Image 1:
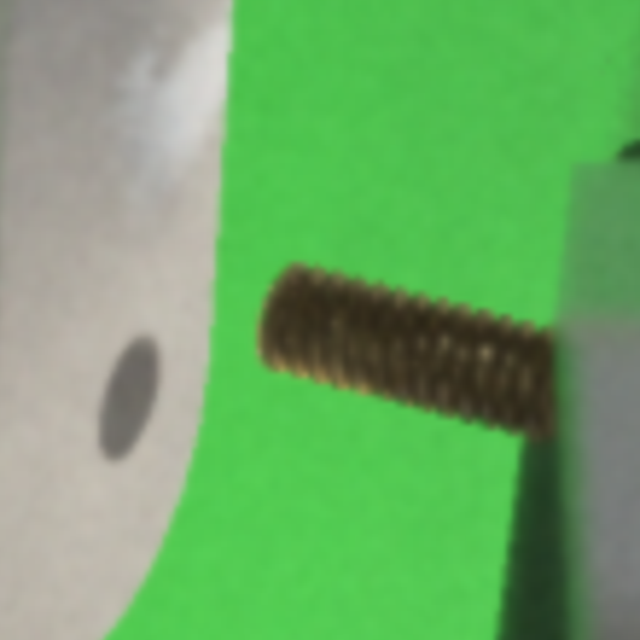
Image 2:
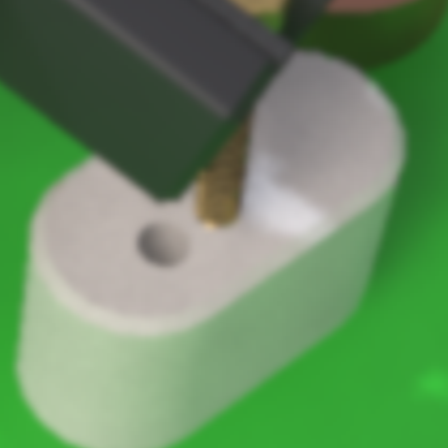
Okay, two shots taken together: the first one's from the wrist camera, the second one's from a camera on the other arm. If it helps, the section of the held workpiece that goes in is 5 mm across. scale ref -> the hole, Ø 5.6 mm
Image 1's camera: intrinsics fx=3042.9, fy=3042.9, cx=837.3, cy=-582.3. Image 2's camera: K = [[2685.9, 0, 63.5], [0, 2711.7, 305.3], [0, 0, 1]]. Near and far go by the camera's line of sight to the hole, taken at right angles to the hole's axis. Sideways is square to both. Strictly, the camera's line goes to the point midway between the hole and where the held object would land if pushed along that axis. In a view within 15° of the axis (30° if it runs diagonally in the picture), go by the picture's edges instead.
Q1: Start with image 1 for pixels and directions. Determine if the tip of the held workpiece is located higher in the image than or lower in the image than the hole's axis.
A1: higher
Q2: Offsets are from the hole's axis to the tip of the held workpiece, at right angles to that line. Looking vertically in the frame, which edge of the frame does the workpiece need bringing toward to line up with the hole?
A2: The bottom edge
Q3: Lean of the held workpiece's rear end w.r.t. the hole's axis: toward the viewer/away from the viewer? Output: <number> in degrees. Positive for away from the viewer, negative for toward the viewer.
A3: -2
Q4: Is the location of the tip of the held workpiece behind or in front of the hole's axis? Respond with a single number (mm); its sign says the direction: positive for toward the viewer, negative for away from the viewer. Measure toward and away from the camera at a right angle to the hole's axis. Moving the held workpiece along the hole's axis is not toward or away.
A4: -1
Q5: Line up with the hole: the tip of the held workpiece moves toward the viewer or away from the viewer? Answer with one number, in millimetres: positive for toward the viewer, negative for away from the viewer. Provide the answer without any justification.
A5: +1
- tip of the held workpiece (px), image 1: (280, 314)
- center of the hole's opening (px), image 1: (130, 397)
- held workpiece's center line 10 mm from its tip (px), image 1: (483, 367)
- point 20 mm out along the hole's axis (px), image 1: (549, 494)
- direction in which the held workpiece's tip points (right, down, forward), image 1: [-0.94, -0.15, 0.30]
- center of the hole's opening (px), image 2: (163, 244)
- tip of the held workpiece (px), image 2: (217, 210)
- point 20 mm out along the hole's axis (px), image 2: (184, 125)
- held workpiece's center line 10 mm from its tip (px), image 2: (225, 148)
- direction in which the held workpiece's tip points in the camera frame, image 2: [-0.03, 0.57, 0.82]
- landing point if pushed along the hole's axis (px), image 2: (210, 243)
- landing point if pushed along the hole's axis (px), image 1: (166, 288)
